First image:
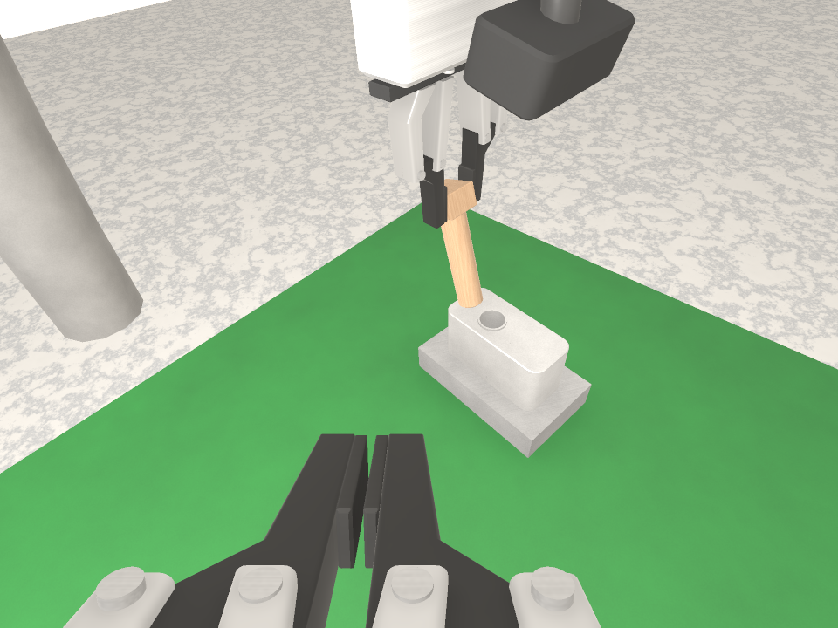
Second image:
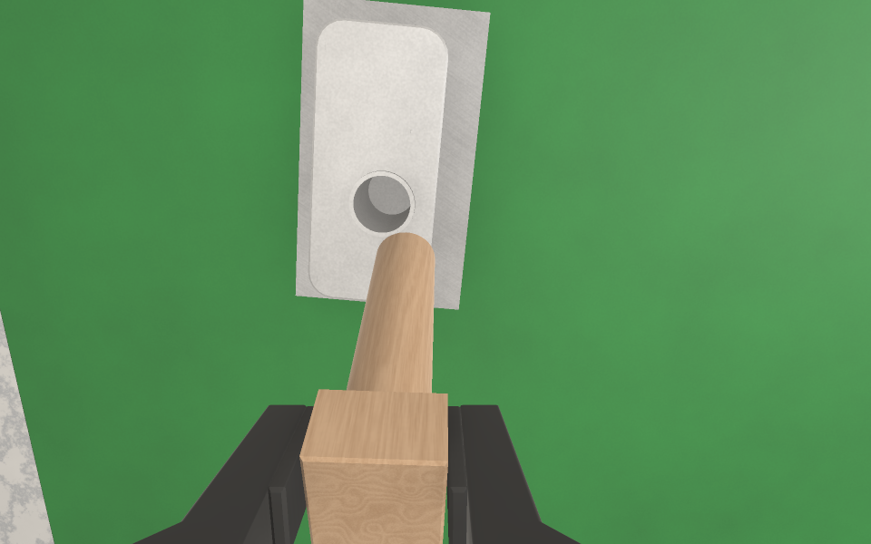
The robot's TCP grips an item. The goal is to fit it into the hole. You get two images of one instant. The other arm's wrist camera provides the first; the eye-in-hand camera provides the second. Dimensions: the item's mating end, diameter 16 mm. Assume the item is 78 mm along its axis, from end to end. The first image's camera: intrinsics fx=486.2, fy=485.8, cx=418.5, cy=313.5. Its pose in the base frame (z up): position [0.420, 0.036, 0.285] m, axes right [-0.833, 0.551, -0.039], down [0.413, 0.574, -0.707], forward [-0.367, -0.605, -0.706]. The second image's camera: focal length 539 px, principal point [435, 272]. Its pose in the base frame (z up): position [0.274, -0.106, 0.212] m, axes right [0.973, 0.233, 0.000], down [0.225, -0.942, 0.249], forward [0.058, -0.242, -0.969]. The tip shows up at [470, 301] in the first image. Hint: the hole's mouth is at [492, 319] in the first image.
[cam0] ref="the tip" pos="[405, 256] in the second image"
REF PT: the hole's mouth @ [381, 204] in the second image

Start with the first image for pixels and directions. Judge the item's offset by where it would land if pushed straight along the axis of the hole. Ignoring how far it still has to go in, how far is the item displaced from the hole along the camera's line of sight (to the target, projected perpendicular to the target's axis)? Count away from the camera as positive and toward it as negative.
+1 mm
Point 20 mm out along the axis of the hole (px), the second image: [374, 214]
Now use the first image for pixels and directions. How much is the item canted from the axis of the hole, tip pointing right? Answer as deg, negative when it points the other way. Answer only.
13
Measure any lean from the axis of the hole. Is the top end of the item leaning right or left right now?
Left
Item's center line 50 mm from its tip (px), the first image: [456, 231]
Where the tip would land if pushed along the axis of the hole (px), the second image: [408, 246]
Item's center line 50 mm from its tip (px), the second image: [390, 381]
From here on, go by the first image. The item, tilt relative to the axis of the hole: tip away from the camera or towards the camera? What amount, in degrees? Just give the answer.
Towards, 10°
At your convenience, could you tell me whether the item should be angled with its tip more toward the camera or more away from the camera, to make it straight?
Away
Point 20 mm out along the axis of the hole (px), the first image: [494, 296]
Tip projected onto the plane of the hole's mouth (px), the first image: [470, 316]
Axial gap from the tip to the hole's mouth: 13 mm
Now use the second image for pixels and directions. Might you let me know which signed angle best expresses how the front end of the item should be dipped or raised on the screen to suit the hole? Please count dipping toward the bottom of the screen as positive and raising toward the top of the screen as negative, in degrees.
+16°
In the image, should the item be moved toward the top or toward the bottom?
Top
